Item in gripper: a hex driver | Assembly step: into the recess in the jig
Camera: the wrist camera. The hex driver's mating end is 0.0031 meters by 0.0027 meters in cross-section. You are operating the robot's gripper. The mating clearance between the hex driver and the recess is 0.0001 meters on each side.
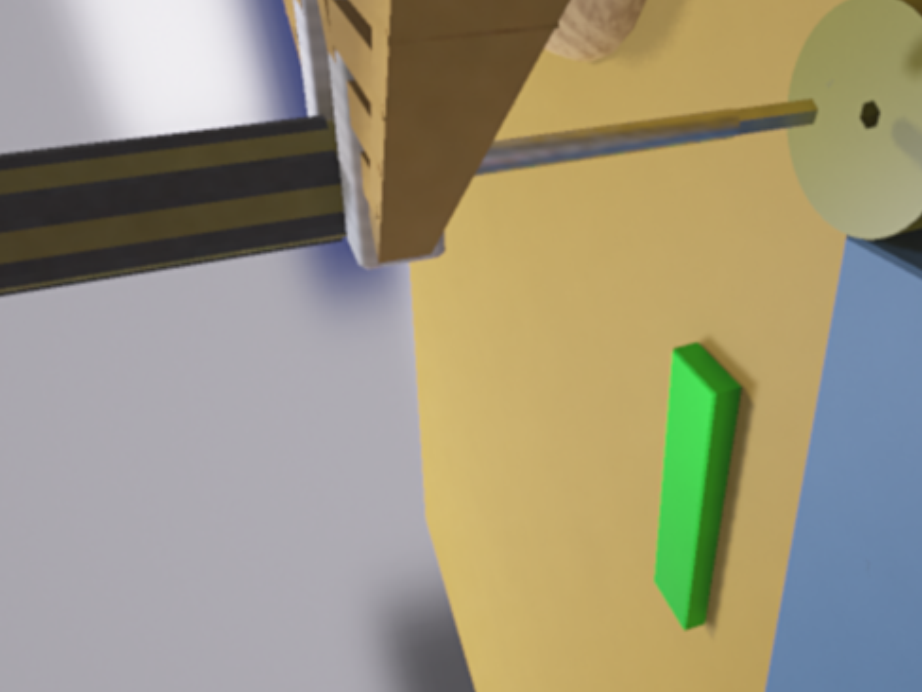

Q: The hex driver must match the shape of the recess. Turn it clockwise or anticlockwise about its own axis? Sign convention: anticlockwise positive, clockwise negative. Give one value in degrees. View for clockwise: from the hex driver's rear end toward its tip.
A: 2
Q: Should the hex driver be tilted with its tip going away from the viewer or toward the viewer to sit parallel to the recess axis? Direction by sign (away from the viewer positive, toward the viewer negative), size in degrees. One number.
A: -5
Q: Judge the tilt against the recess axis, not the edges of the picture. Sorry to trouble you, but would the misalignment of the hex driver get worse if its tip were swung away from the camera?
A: Yes
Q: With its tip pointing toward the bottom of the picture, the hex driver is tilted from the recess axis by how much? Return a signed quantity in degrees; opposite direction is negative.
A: 4
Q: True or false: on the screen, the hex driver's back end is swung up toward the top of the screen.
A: True
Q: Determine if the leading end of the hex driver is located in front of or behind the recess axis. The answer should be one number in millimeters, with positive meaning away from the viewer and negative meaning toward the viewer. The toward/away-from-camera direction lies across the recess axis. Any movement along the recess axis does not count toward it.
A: -0.4
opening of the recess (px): (869, 114)
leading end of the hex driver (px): (809, 112)
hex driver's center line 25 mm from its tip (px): (603, 141)
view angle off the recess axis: 51°
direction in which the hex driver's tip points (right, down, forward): [0.95, -0.21, 0.24]
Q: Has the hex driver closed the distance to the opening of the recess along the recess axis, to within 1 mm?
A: no
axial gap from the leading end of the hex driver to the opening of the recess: 7.7 mm
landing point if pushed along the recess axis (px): (871, 98)
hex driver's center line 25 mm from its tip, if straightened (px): (597, 159)
